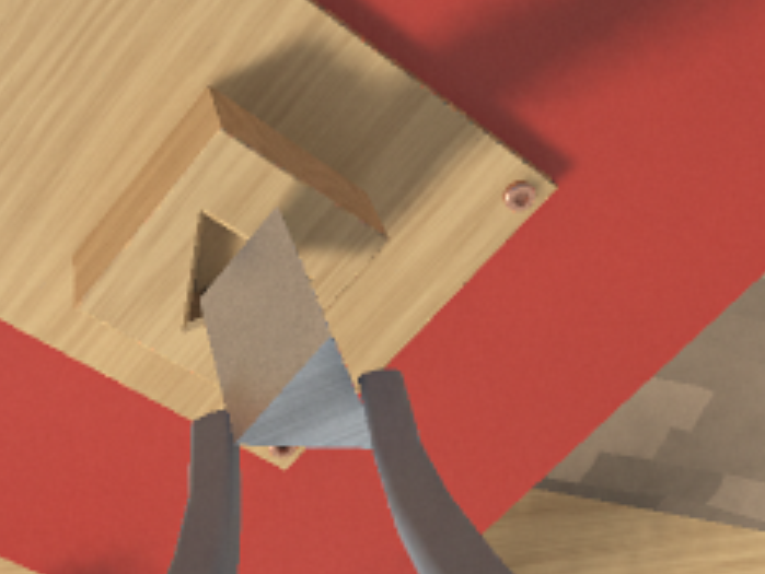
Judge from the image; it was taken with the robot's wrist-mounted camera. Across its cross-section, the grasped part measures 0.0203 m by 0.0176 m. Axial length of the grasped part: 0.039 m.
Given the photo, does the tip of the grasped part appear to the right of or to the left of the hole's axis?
Right
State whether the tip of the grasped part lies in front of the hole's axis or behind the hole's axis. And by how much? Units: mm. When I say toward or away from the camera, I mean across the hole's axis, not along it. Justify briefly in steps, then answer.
Tip at (266, 270), hole at (233, 274)
Gap along the axis ≈ 8.2 mm
Pushed straight in, it lands at (258, 245)
Its miss has a component of 21.1 px toward the viewer
Scale that way ≈ 5.03 px/mm
Offset = 21.1 / 5.03 = 4.2 mm
So: In front, 4.2 mm
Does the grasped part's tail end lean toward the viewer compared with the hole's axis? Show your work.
If it were straight, the grasped part would be seen about 33° from end-on
It's seen about 30° from end-on
Its tail end leans 33 - 30 = 3° toward the viewer, so its tip points away from the viewer
So: Yes
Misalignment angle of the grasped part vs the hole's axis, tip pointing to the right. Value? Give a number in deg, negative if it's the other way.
-1
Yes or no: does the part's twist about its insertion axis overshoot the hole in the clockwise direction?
Yes
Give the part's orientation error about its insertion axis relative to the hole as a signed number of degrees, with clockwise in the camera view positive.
30°
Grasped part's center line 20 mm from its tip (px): (288, 335)
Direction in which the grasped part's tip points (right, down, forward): [-0.13, -0.46, 0.88]
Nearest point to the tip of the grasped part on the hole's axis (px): (239, 300)
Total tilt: 3°
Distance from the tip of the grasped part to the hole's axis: 6.8 mm
